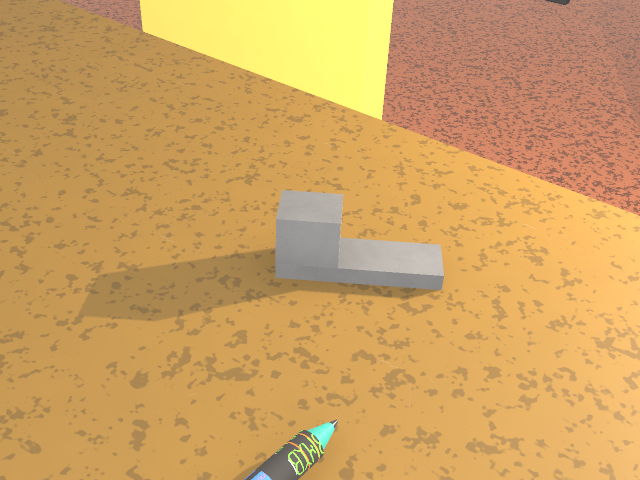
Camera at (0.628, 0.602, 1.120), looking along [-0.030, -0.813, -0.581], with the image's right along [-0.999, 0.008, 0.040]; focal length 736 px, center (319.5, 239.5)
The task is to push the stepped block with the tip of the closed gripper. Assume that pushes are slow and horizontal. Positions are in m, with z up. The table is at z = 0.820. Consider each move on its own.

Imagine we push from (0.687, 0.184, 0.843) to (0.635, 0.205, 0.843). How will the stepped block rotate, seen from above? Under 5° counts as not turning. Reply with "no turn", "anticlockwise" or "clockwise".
no turn

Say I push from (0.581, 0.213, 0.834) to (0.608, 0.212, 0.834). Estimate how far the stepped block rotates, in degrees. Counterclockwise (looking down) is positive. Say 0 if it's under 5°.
0

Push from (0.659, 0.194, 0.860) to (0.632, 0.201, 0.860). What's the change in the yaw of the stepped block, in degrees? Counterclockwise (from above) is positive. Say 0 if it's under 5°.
0

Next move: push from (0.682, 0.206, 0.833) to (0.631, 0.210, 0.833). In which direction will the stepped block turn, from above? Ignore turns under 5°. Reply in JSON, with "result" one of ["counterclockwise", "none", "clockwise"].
{"result": "none"}

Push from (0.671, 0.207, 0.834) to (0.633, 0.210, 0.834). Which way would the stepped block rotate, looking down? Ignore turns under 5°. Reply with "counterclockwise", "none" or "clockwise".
none

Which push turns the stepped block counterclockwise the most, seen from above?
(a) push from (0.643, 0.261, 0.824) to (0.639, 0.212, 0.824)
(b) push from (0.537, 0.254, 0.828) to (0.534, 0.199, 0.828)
(b)

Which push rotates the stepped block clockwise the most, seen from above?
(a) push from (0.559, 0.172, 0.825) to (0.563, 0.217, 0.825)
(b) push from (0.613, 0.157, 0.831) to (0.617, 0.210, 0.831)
(a)
